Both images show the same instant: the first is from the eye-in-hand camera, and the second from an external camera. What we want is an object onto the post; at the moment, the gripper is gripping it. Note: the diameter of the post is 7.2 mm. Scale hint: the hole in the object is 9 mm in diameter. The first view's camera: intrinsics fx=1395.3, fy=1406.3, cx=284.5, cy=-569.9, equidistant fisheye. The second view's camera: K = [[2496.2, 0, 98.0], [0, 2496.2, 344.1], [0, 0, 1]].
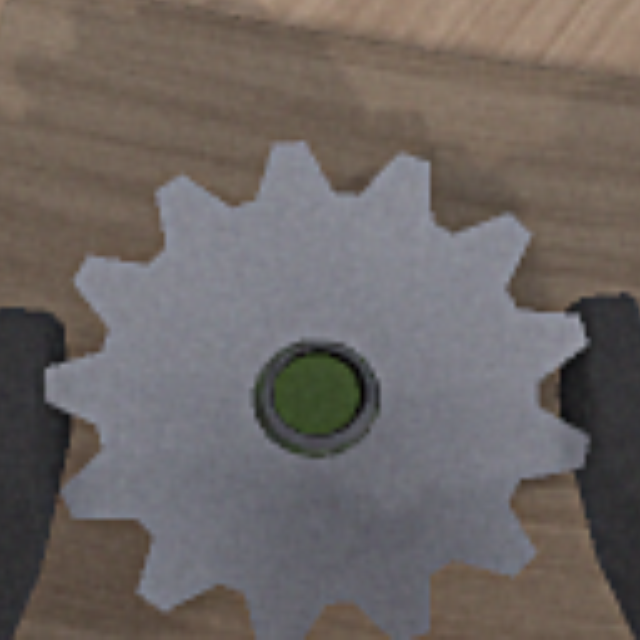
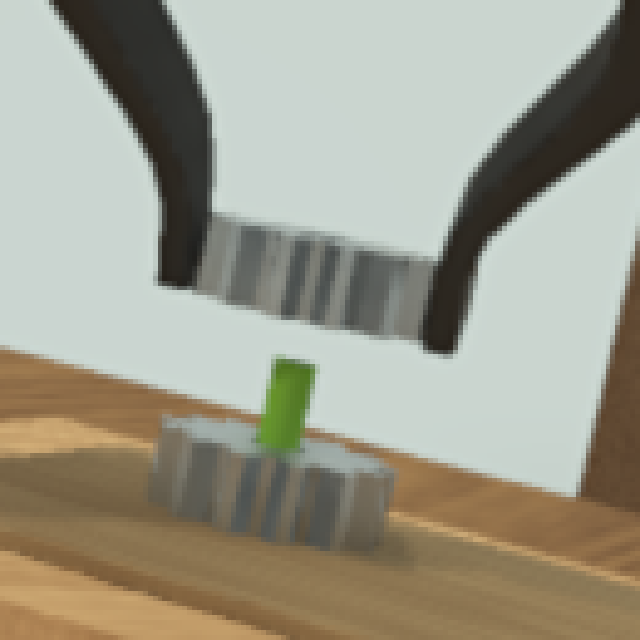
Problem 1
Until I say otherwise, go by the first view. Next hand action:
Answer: It's lined up and straight, so push it straight on.
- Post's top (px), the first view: (316, 394)
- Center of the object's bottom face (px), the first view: (320, 396)
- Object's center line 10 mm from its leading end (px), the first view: (317, 398)
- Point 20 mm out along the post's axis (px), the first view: (311, 397)
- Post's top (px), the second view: (296, 362)
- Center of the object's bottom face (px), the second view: (309, 314)
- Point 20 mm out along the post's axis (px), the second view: (322, 240)
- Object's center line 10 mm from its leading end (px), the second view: (322, 253)
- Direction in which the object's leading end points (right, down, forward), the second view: [-0.20, 0.97, 0.11]
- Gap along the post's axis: 7.9 mm
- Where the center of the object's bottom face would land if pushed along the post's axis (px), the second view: (298, 362)
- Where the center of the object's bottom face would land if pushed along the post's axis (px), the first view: (321, 395)
